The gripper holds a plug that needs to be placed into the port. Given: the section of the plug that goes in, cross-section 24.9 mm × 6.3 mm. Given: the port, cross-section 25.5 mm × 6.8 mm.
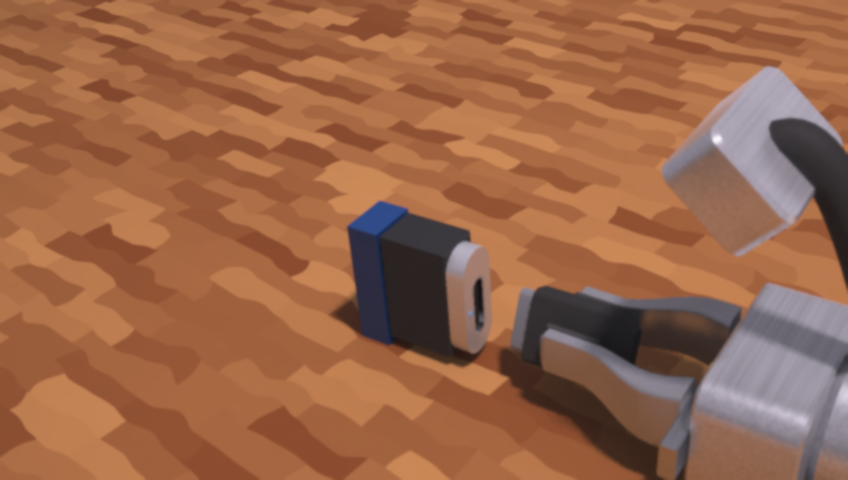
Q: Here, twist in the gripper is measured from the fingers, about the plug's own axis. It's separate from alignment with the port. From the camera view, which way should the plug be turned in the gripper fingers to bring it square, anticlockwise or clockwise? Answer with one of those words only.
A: anticlockwise
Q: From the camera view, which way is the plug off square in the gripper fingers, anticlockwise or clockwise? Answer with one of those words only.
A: clockwise
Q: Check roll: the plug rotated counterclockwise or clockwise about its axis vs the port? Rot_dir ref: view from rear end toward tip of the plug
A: clockwise
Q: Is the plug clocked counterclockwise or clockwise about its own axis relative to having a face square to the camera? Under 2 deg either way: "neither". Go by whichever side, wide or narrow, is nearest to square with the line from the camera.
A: counterclockwise
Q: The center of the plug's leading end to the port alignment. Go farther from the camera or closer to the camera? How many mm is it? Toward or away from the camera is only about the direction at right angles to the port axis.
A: 1.1 mm closer
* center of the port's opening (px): (478, 305)
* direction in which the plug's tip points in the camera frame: [-0.83, -0.24, 0.50]
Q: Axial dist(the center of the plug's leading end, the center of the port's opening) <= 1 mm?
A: no
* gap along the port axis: 17.1 mm
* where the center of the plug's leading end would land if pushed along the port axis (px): (480, 305)
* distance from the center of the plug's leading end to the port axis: 1.1 mm
